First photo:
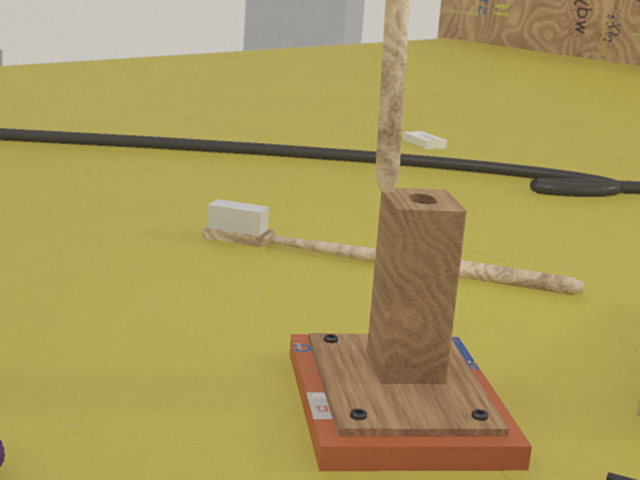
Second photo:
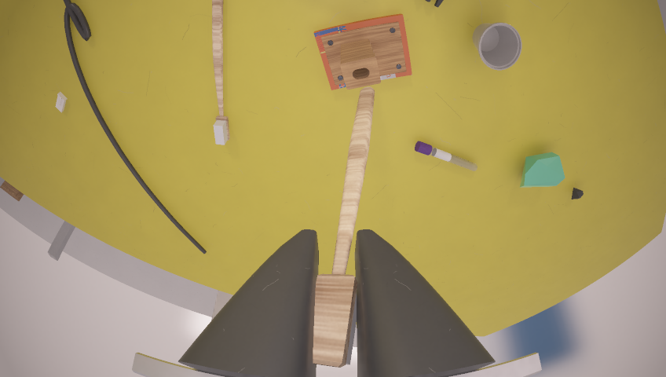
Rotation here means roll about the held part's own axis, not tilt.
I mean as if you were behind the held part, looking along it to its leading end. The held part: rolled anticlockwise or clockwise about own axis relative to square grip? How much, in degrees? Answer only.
Anticlockwise, 15.0 deg

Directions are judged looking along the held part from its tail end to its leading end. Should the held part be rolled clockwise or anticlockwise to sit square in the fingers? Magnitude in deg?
Clockwise, 15.0 deg

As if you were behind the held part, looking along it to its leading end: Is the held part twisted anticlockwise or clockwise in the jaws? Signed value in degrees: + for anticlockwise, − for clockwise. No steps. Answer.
+15.0
